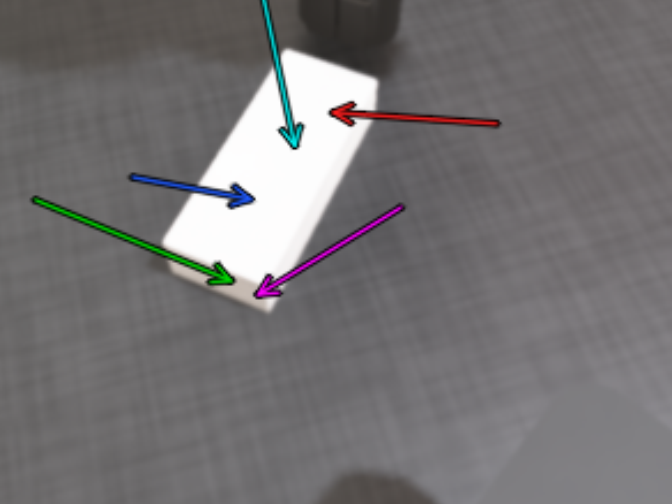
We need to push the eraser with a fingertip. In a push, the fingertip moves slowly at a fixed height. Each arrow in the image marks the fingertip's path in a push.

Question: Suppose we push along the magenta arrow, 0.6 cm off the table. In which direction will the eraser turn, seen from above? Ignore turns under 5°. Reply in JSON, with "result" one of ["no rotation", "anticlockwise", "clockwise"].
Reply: {"result": "clockwise"}
